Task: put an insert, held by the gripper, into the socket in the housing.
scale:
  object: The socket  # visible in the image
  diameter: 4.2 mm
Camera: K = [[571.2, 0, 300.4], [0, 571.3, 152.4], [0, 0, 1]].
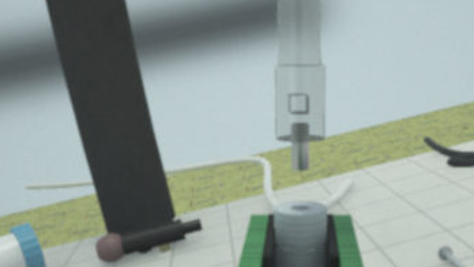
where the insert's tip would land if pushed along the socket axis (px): [300, 207]
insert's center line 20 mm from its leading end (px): [299, 71]

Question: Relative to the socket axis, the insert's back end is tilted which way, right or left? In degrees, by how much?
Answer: 0 deg
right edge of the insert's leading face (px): [309, 168]
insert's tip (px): [300, 168]
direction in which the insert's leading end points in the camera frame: [0.01, 0.98, 0.18]

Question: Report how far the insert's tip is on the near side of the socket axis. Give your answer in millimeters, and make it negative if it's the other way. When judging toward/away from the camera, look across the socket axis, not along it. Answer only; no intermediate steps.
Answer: 0.1

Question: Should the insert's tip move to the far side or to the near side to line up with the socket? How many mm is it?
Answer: 0.1 mm to the far side
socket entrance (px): [300, 207]
